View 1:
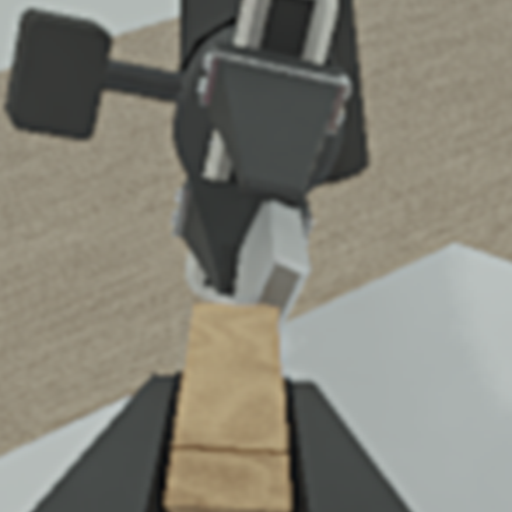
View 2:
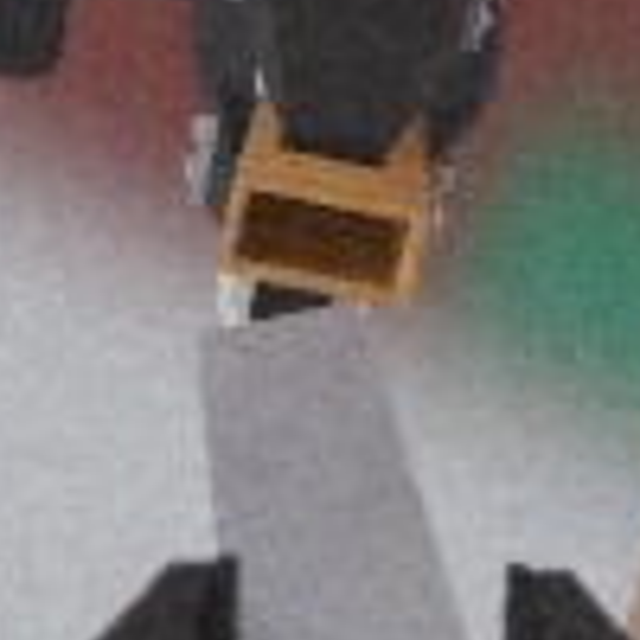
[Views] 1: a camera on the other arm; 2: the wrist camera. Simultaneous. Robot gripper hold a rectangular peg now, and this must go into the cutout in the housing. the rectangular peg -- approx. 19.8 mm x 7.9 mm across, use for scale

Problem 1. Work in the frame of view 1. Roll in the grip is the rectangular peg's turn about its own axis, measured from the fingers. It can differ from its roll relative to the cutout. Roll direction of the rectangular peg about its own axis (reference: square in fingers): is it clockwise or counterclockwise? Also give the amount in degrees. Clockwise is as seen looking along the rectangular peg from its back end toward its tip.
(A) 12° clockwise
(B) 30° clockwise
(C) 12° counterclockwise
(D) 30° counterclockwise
C
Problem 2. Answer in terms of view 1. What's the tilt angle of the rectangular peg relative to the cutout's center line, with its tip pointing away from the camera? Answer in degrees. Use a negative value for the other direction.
-8
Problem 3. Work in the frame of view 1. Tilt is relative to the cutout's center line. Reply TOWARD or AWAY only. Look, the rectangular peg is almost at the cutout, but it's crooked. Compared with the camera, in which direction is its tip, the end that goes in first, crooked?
TOWARD
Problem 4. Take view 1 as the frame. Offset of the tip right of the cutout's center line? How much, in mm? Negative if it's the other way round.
6.6
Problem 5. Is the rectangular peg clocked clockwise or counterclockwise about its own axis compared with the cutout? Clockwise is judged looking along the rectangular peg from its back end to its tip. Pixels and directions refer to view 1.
counterclockwise
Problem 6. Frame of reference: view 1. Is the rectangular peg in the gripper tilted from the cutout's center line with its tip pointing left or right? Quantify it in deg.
left, 1°
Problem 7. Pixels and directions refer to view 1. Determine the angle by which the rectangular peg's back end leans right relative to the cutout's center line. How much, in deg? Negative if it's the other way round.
1
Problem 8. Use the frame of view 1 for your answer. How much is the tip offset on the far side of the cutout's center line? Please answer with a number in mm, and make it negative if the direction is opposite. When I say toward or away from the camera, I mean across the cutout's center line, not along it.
-2.5
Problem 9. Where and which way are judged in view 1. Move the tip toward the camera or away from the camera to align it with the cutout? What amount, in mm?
away, 2.5 mm
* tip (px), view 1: (269, 308)
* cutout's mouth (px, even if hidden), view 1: (233, 375)
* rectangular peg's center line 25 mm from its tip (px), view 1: (269, 280)
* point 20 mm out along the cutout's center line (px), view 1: (234, 330)
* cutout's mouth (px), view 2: (322, 241)
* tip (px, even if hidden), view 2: (281, 343)
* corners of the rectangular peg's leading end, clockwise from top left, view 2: (206, 338), (348, 307), (356, 349), (215, 379)
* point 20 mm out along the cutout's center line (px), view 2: (316, 286)
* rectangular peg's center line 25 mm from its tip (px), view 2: (299, 427)
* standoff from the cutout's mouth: 24.8 mm
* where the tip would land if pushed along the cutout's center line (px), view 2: (292, 283)
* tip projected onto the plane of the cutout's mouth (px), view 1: (271, 362)
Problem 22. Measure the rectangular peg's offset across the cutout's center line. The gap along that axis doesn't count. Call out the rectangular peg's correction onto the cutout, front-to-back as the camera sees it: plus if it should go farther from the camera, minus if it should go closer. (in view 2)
-6.3 mm
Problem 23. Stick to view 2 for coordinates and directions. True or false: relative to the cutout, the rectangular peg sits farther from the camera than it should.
True
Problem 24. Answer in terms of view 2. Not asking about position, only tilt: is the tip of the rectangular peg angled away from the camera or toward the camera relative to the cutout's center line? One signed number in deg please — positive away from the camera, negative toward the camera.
-2
